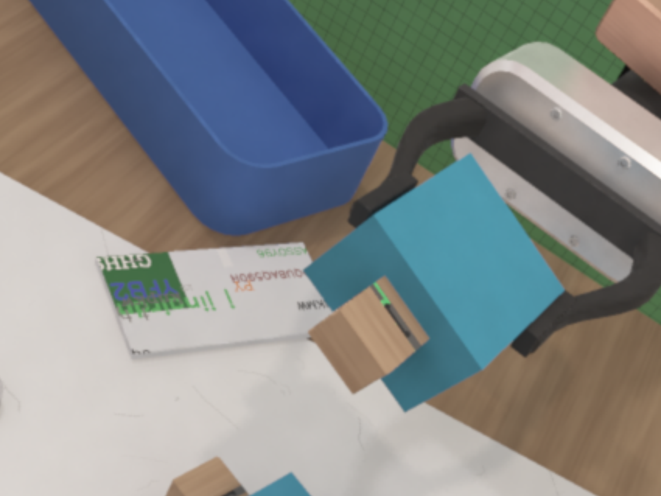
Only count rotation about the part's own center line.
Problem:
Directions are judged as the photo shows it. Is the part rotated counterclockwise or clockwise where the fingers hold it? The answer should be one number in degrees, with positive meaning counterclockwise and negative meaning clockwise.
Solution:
-22.2
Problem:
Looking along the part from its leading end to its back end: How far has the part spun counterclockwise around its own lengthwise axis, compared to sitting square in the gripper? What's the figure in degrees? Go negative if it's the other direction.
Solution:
-22.2
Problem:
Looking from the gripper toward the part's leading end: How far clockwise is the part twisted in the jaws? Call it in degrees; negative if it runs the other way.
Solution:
-22.2
